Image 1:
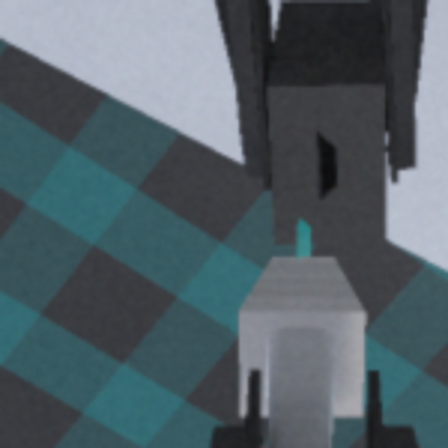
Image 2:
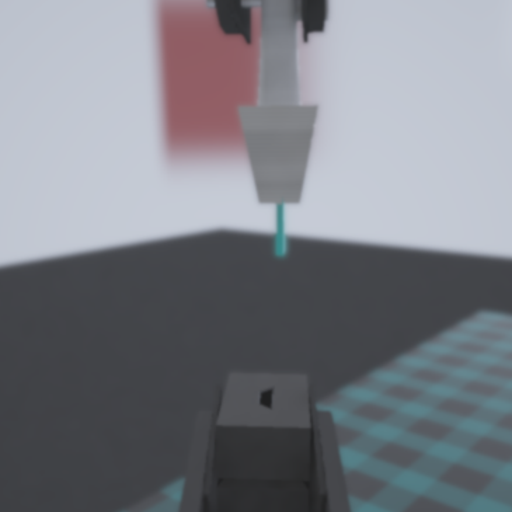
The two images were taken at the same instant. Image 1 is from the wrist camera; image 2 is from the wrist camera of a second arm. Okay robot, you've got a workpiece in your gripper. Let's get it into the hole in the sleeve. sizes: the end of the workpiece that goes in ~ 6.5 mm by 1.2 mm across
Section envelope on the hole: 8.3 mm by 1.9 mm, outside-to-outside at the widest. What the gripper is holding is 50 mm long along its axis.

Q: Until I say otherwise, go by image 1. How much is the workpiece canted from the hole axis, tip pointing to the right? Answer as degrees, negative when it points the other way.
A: -1
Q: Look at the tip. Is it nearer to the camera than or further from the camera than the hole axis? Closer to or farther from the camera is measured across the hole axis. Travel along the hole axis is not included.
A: Nearer
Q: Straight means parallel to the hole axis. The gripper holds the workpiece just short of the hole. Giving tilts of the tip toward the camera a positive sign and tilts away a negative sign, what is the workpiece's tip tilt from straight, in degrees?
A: +2°
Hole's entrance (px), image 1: [328, 167]
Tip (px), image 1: [304, 244]
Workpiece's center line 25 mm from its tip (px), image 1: [301, 399]
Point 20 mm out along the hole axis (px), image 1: [325, 251]
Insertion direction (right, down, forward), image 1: [0.02, -0.43, 0.90]
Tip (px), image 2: [280, 253]
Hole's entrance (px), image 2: [266, 397]
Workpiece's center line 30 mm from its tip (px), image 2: [279, 35]
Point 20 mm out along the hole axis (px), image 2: [267, 273]
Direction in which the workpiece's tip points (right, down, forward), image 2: [0.01, 0.98, 0.19]
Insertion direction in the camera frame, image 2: [-0.01, 0.98, 0.22]
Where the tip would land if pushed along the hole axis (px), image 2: [278, 405]
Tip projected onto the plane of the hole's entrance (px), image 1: [310, 144]
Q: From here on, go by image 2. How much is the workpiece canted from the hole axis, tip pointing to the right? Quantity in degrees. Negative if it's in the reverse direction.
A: 1
